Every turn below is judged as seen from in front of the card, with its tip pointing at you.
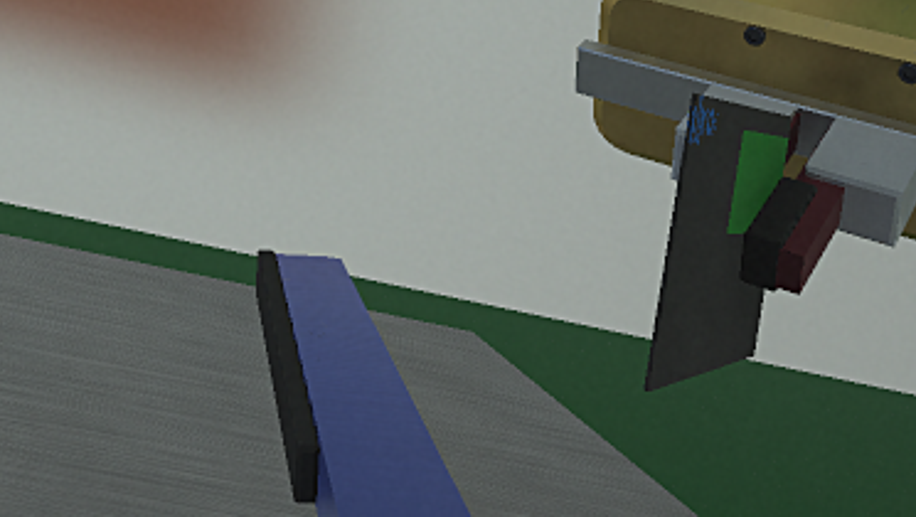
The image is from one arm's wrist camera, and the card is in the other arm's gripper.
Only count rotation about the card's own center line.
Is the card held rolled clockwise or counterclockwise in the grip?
counterclockwise
